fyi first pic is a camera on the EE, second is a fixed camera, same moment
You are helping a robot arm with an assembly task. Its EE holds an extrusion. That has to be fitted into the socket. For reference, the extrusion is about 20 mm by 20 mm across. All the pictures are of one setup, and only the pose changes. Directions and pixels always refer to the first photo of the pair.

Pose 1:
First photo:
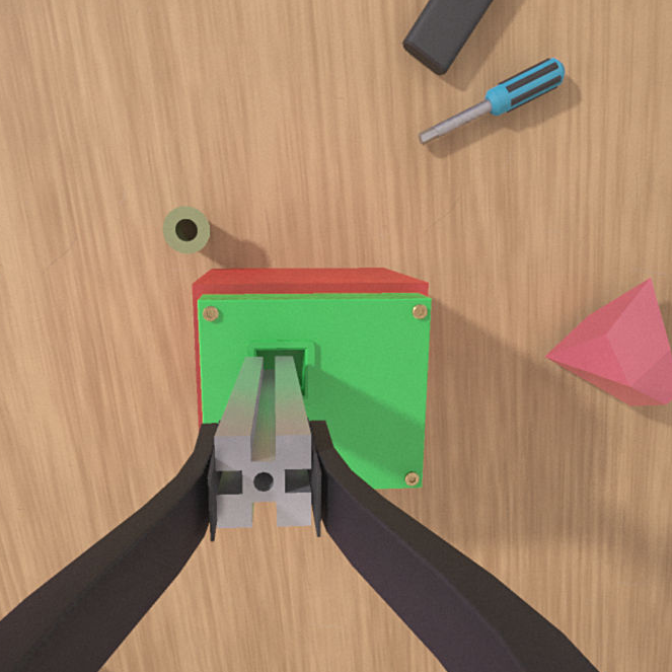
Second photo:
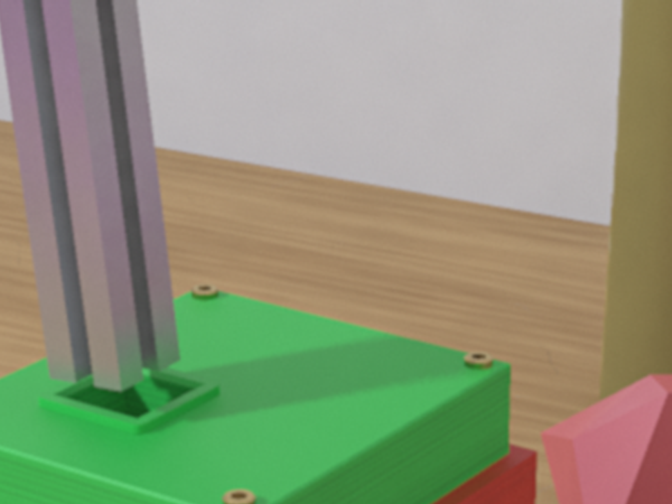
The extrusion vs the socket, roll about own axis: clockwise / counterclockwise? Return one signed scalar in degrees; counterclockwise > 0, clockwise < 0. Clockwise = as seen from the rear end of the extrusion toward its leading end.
0
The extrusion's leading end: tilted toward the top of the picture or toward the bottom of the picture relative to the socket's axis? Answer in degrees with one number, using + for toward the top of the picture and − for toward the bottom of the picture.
-5
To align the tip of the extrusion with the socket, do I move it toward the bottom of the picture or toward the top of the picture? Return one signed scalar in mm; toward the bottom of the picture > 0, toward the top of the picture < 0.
-0.7
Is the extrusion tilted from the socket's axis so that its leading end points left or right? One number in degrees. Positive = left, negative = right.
-1
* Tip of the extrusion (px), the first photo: (269, 379)
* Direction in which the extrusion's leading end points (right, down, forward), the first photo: [-0.06, -0.14, 0.99]

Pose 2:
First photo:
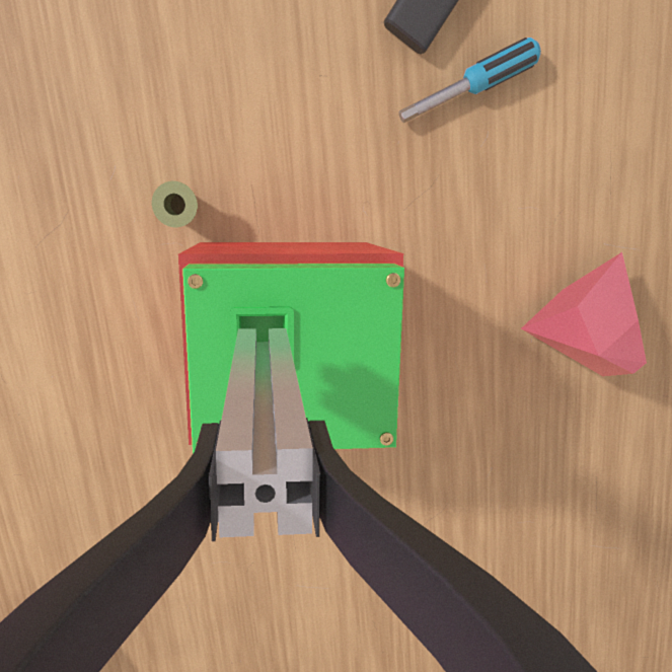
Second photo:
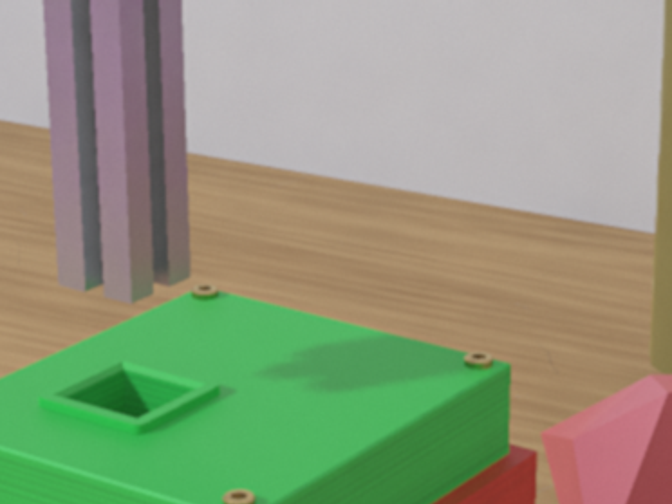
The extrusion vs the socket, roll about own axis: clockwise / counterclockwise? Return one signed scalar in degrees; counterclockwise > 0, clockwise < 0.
0
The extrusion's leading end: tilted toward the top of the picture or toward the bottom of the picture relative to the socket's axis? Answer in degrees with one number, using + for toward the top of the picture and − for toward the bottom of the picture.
0
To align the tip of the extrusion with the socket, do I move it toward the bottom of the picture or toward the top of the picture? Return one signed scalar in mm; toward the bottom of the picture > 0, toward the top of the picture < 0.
0.0
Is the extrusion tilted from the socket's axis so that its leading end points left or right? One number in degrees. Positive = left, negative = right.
0
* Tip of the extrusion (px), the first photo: (262, 352)
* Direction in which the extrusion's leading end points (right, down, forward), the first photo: [-0.08, -0.26, 0.96]

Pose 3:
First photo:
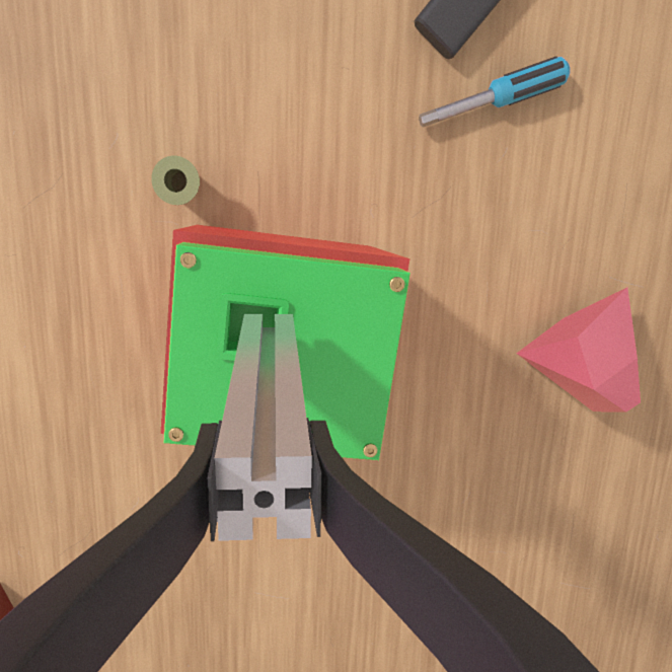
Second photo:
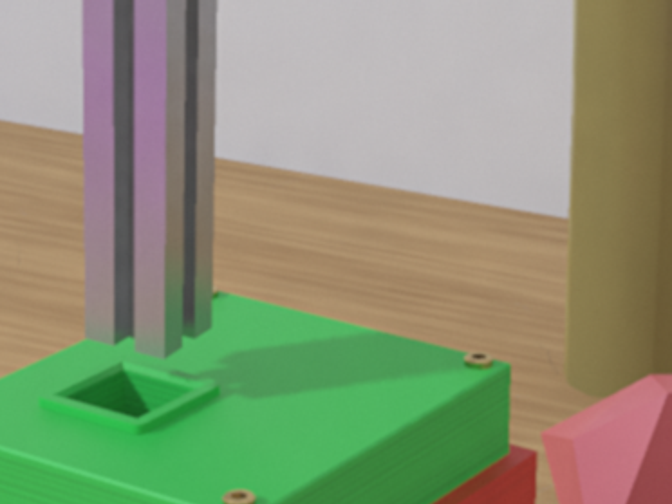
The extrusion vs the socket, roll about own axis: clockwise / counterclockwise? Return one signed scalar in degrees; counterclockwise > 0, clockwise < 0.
7
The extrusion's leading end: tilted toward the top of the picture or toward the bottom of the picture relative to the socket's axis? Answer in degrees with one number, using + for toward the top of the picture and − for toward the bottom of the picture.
4
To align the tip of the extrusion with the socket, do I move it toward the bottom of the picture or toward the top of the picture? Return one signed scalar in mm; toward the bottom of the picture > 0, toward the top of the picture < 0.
-1.1
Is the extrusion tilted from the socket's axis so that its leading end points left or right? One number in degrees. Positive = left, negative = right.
-1
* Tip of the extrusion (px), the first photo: (268, 337)
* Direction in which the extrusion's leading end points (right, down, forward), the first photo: [-0.06, -0.32, 0.95]
